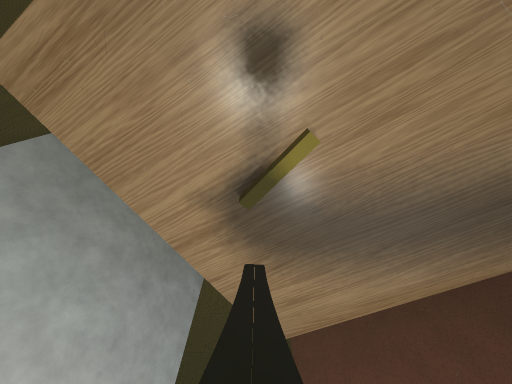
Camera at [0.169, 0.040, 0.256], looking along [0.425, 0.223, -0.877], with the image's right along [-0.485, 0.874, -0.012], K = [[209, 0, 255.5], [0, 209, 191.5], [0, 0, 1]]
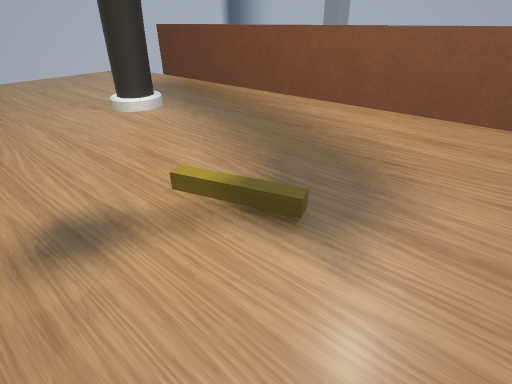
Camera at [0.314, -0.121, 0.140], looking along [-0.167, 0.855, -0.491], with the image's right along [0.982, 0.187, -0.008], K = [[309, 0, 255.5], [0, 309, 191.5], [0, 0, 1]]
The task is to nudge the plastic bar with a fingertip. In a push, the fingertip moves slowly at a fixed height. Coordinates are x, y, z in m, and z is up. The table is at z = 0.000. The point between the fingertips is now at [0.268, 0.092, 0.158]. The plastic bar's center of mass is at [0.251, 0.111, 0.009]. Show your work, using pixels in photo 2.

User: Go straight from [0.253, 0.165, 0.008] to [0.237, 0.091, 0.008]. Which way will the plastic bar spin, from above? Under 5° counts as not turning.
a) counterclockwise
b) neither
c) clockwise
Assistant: Center of mass: [235, 188]
Path: [250, 164] to [214, 199]
Looking along the push, its line passes 0.009 m right of the center of mass.
Pushing on the right turns it counterclockwise.
Answer: a
